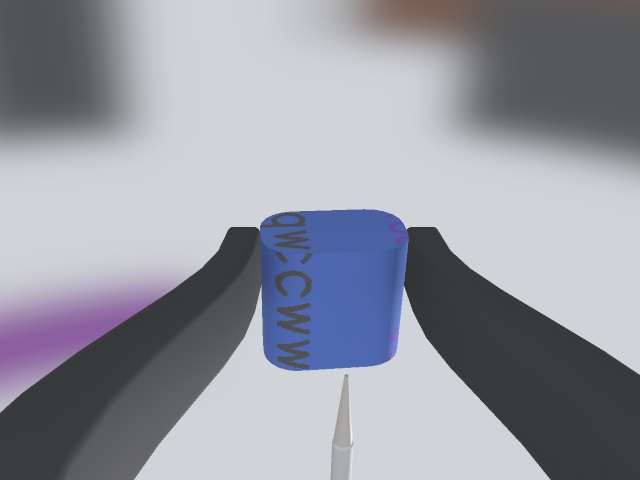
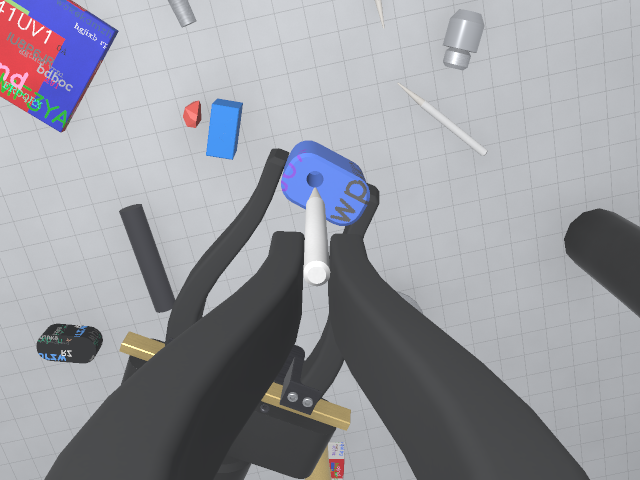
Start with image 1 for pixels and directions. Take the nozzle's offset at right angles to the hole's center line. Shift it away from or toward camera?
Away
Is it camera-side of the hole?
Yes.
